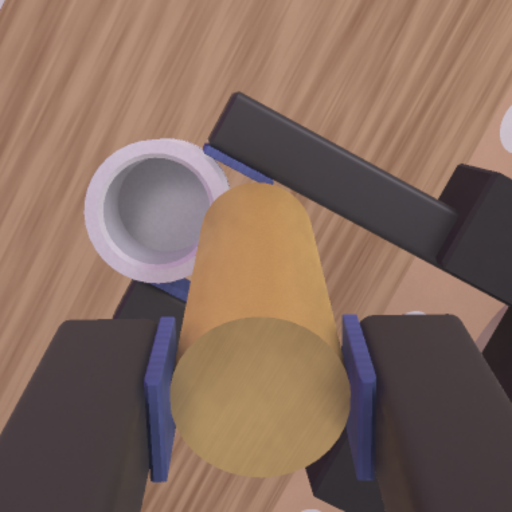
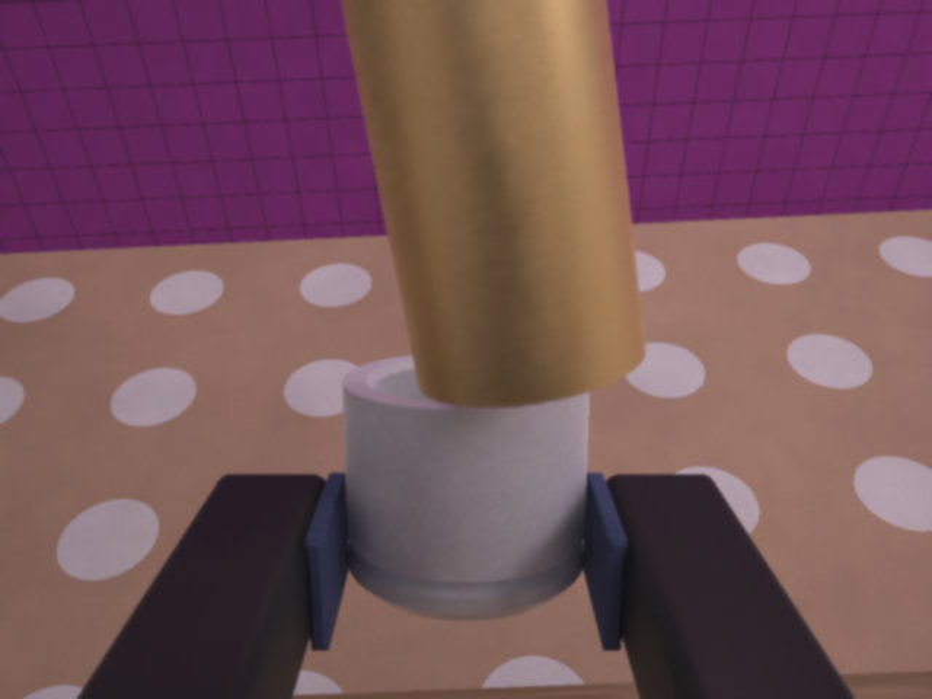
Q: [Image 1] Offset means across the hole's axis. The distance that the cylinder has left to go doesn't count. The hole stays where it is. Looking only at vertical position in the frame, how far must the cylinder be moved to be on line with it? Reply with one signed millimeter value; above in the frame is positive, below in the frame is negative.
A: +4 mm

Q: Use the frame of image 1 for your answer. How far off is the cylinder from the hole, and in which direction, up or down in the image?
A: 4 mm down

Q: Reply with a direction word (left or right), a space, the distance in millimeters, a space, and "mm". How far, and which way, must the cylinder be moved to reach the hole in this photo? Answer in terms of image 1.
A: left 20 mm

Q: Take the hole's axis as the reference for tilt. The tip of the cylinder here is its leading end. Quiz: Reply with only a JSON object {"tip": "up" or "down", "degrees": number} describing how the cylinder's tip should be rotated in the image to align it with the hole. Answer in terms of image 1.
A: {"tip": "down", "degrees": 11.3}
